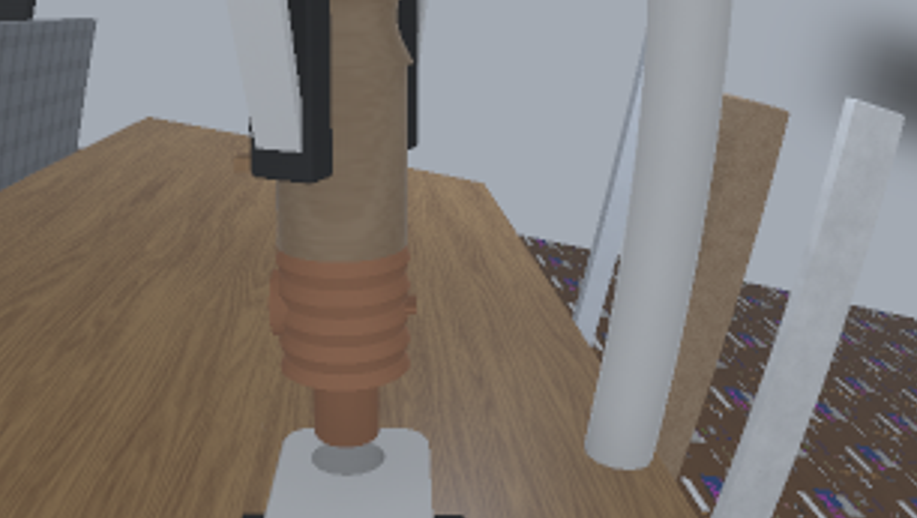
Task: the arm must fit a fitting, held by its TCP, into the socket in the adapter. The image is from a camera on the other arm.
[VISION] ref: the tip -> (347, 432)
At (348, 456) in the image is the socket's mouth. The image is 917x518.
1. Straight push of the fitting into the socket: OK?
Yes. It's lined up and straight, so slide it straight in.
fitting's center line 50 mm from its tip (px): (340, 126)
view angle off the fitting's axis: 61.8°
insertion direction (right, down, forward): [0.00, 0.96, 0.29]
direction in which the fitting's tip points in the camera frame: [0.00, 0.96, 0.29]
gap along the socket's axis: 4.6 mm
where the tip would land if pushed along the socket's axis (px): (348, 456)
